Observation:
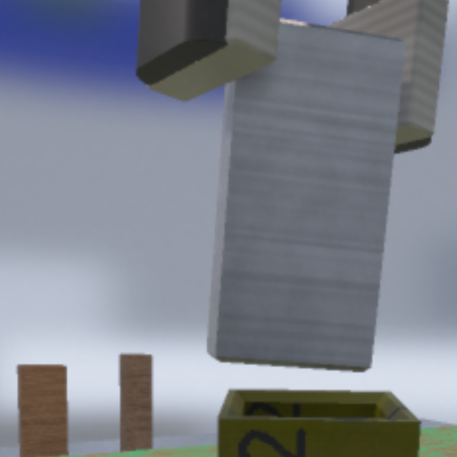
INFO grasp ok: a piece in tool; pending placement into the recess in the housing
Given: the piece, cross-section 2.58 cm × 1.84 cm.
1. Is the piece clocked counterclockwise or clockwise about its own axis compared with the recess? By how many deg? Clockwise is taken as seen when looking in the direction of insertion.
counterclockwise, 11 deg

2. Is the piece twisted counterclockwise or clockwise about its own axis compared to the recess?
counterclockwise

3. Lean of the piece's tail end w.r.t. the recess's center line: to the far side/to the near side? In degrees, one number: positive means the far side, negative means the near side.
6

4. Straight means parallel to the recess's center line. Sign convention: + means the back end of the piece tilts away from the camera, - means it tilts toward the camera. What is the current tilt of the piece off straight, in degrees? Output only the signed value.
+6

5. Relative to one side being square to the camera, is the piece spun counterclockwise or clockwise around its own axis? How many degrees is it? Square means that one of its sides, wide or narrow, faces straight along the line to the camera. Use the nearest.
counterclockwise, 12 deg

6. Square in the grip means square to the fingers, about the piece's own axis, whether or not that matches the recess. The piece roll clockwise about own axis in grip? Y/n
yes

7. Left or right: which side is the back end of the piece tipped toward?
Right

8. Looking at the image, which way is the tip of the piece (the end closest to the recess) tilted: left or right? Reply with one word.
left

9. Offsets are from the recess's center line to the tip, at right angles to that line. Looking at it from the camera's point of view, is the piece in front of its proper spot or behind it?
front

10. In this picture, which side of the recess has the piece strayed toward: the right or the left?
It has strayed toward the left.

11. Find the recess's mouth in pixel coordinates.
(313, 403)

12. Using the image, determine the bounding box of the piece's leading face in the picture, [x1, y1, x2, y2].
[211, 356, 363, 372]

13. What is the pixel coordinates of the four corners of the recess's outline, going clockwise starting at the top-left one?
(244, 392), (376, 394), (395, 416), (239, 413)

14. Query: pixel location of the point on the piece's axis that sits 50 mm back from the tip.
(309, 63)

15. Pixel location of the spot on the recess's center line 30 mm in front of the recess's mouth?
(318, 235)

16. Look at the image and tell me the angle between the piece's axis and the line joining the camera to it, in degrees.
87 deg

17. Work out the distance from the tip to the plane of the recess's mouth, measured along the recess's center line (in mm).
7.9 mm

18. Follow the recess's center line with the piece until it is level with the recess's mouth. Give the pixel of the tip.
(281, 407)

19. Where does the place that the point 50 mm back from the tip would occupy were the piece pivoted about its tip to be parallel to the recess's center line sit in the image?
(289, 51)
